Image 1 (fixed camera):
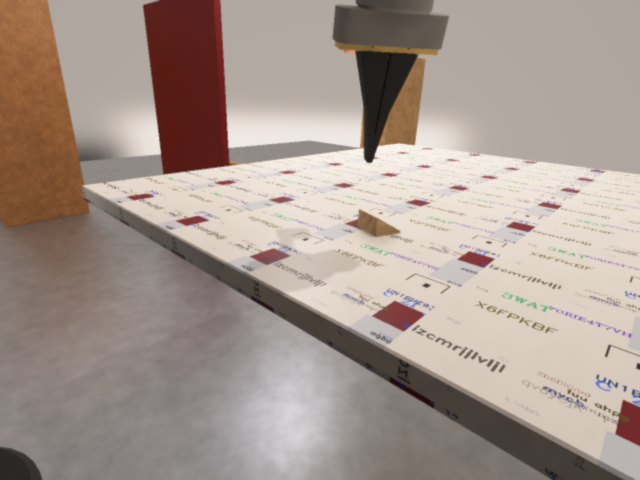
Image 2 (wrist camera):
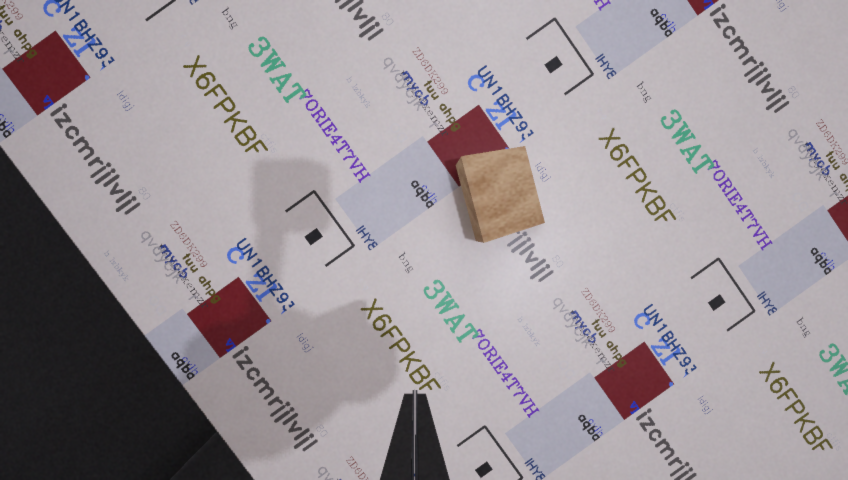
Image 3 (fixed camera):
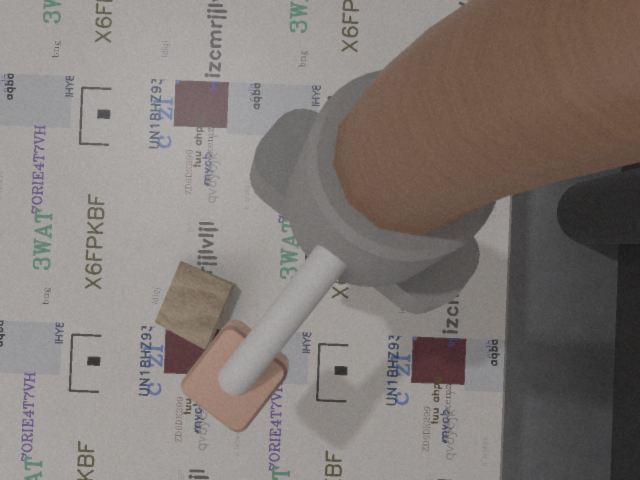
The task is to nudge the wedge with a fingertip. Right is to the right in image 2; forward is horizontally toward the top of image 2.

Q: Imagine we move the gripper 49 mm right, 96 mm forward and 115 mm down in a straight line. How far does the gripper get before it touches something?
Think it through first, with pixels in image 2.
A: Path of the gripper's tip: (415, 409) to (497, 158)
Height above the table: 109 mm to -6 mm
After 112 mm, a finger hits the wedge at (479, 212).
Answer: About 112 mm
